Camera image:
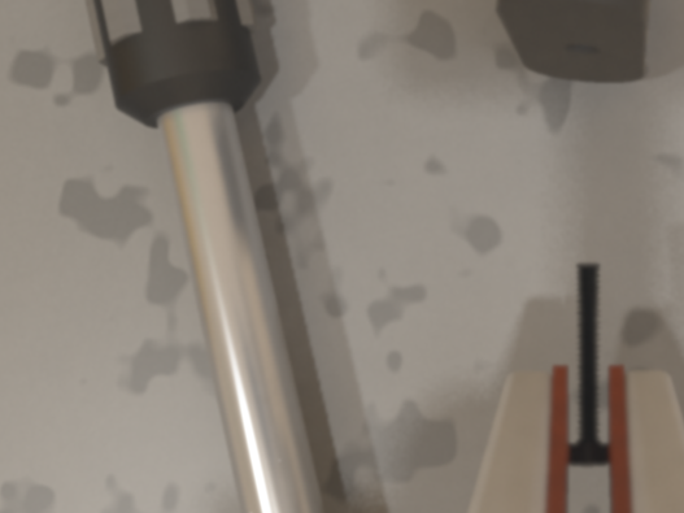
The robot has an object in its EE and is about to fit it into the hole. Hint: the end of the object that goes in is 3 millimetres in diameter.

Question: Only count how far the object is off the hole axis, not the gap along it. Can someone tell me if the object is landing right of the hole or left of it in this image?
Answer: It's landing right of it.

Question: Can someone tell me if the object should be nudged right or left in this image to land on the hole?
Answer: It should be nudged left.

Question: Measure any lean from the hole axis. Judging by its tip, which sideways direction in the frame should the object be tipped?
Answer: Right

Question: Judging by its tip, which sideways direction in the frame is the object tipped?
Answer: Left

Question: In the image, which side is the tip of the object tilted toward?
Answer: Left

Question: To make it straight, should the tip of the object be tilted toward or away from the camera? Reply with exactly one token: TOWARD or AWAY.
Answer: TOWARD

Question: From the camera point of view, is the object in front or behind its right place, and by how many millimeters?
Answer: In front, 3 mm

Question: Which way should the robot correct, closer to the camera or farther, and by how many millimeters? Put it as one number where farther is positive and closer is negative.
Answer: +3 mm
